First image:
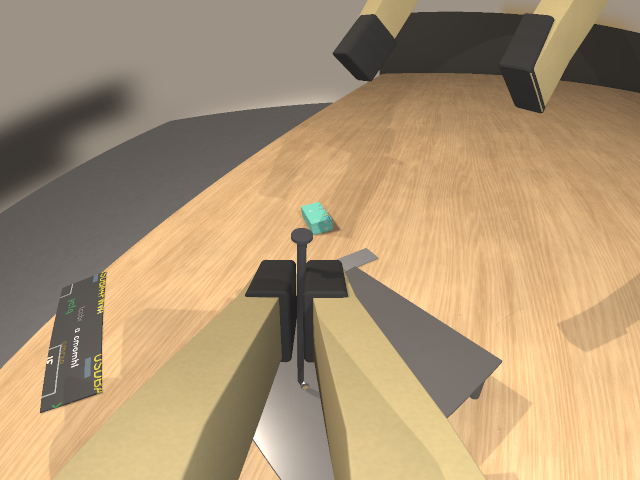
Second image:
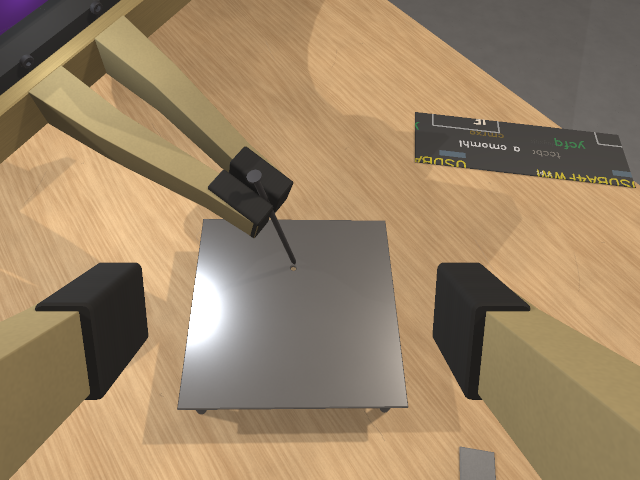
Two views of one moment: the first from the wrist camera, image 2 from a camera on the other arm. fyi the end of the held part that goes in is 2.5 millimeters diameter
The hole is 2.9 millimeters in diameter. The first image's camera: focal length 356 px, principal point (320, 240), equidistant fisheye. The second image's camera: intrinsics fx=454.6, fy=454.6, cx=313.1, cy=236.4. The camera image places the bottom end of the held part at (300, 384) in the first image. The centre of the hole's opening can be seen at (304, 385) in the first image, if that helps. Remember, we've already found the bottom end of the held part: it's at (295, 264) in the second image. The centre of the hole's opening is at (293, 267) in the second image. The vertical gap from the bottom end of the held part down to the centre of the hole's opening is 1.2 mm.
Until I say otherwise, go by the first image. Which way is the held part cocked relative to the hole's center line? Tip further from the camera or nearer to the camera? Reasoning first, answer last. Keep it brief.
If it were straight, the held part would be seen about 37° from end-on
It's seen about 28° from end-on
Its back end leans 37 - 28 = 9° nearer to the camera, so its tip points further from the camera
Final answer: Further

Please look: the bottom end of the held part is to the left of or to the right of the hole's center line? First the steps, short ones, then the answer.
Tip at (300, 384), hole at (304, 385)
Gap along the axis ≈ 1.2 mm
Pushed straight in, it lands at (301, 386)
Its miss has a component of 3.7 px to the left
Scale that way ≈ 2.43 px/mm
Offset = 3.7 / 2.43 = 1.5 mm
Final answer: Left

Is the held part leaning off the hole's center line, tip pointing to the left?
Yes
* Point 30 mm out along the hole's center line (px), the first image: (291, 337)
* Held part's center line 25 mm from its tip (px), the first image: (300, 351)
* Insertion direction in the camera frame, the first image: [0.13, 0.85, 0.52]
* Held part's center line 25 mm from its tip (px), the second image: (284, 241)
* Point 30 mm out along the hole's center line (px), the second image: (293, 236)
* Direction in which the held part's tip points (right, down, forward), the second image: [0.16, 0.47, 0.87]
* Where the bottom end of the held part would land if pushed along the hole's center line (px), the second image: (295, 265)

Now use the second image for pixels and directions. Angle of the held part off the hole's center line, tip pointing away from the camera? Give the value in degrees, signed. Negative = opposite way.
+4
